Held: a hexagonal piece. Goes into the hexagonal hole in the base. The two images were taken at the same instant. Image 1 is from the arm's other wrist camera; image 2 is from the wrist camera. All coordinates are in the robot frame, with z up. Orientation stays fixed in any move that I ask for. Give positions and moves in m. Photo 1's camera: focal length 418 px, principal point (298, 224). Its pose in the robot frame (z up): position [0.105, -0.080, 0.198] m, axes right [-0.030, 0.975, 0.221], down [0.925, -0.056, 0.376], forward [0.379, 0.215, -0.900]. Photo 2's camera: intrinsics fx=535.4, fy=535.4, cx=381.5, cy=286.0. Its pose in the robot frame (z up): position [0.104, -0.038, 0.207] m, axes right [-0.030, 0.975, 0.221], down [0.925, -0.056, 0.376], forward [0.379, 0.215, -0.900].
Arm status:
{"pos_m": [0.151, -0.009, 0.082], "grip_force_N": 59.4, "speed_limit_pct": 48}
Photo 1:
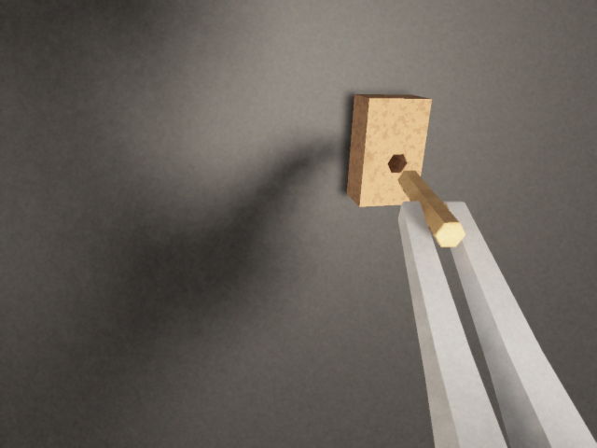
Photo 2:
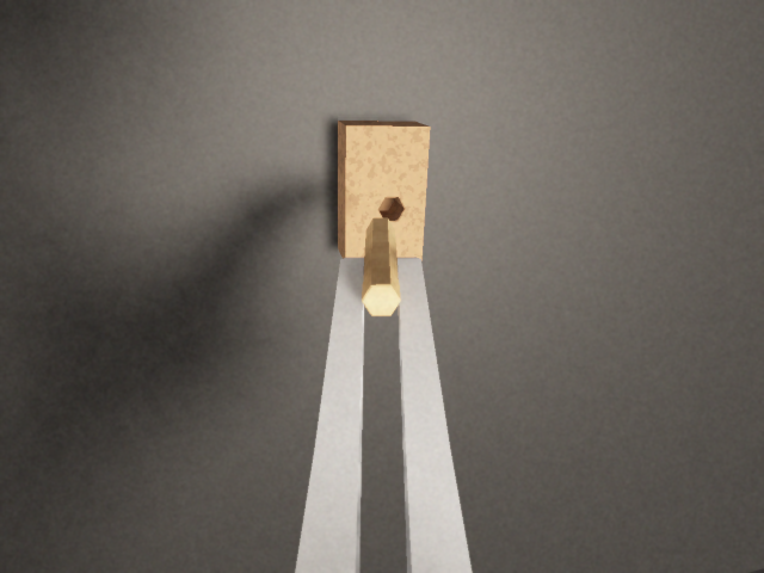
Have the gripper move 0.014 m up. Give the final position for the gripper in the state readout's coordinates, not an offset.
[0.151, -0.009, 0.096]
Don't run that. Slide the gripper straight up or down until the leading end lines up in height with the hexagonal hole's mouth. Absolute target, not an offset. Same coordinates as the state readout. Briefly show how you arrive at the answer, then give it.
Now at [0.151, -0.009, 0.082]
Move by [0.000, 0.000, -0.034]
x: 0.151 + 0.000 = 0.151
y: -0.009 + 0.000 = -0.009
z: 0.082 - 0.034 = 0.048
Answer: [0.151, -0.009, 0.048]
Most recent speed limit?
48%
